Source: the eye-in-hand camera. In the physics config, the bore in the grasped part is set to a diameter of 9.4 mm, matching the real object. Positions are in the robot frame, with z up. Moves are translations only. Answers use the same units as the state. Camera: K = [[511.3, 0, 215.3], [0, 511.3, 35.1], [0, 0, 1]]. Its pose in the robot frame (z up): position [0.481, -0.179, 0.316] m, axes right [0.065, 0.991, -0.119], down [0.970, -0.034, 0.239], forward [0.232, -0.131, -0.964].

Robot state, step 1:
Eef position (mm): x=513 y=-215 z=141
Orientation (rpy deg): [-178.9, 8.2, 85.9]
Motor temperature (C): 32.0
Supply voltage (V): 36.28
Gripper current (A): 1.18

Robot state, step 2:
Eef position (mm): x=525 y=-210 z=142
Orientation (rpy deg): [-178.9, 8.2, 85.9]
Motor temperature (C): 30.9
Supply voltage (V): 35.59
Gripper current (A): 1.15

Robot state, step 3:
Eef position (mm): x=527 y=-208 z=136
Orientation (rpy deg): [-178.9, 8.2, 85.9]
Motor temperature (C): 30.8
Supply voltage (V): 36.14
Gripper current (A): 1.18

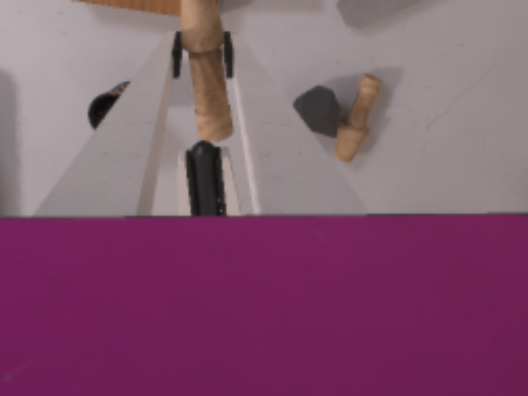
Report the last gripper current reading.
1.18 A
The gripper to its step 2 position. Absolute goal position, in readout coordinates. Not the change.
x=525 y=-210 z=142
